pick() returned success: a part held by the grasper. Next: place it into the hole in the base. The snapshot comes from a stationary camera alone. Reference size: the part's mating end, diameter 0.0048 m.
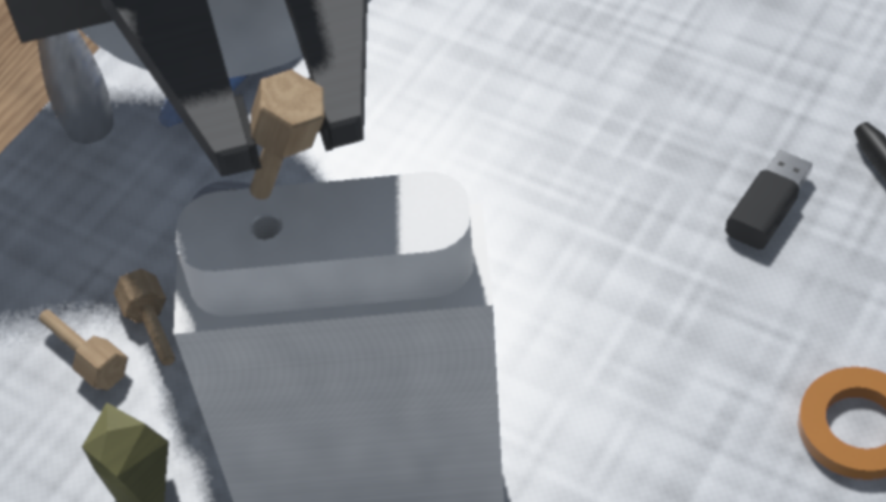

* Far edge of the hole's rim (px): [263, 215]
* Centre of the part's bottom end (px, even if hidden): [260, 191]
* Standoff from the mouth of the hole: 11 mm
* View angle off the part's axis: 35°
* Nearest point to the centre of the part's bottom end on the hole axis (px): [258, 194]

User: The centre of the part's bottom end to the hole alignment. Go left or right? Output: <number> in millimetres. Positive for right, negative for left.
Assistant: -1
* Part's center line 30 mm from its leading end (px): [288, 110]
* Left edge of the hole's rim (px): [251, 229]
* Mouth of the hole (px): [266, 226]
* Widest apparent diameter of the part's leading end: 18 px
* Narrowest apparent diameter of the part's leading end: 14 px
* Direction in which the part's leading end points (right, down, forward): [-0.25, 0.49, 0.83]
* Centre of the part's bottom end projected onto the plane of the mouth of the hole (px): [267, 223]

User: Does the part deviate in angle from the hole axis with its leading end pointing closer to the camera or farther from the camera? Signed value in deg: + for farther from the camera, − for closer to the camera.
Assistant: 10

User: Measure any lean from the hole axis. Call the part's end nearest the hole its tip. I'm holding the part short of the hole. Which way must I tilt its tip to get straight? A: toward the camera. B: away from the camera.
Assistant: A

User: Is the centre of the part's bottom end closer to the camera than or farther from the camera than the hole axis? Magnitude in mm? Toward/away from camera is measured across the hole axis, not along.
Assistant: Farther, 1 mm
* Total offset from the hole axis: 1 mm
